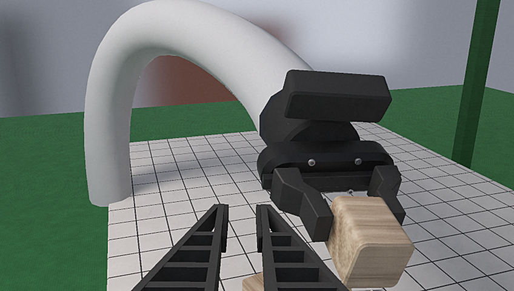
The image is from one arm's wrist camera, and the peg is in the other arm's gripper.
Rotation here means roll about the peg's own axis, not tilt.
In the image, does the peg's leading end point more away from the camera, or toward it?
toward
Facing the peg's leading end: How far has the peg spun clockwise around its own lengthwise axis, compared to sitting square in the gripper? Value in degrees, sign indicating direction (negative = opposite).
5
